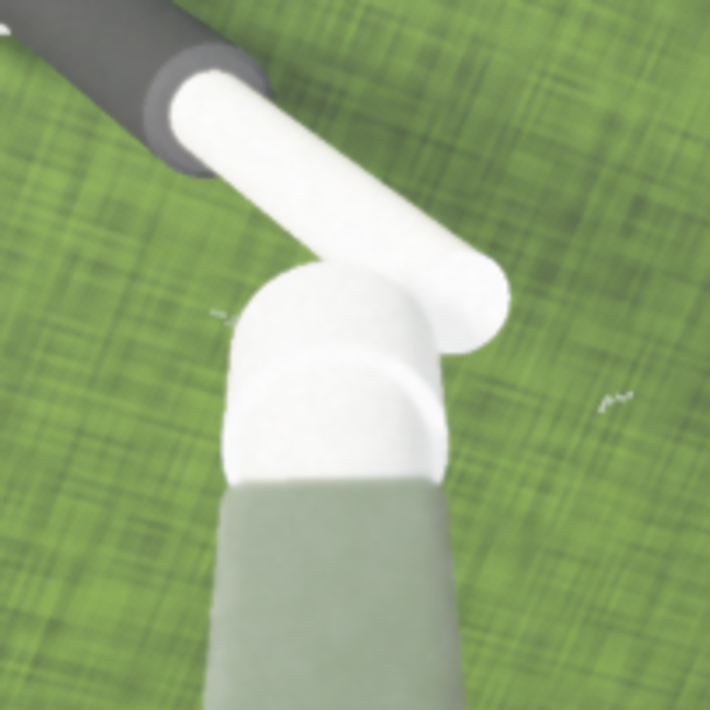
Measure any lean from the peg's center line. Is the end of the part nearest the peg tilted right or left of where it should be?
right

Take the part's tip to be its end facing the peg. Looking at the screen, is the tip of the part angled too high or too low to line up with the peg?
Too high

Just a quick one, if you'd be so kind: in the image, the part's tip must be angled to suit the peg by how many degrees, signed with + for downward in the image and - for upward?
+2°

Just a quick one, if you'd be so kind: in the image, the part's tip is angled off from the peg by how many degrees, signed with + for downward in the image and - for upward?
-2°

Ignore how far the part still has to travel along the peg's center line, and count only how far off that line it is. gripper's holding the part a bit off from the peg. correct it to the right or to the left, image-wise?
to the right

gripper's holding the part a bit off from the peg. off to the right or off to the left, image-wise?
to the left

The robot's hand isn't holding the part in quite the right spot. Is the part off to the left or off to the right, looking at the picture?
It's off to the left.
